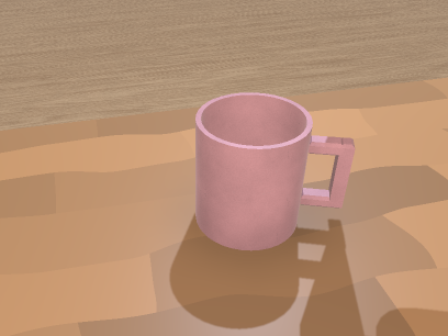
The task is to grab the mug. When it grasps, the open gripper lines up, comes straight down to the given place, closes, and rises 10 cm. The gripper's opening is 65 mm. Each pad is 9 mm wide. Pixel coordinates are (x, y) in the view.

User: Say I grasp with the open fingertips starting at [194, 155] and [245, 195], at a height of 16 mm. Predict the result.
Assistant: It's held firmly, and lifts cleanly.
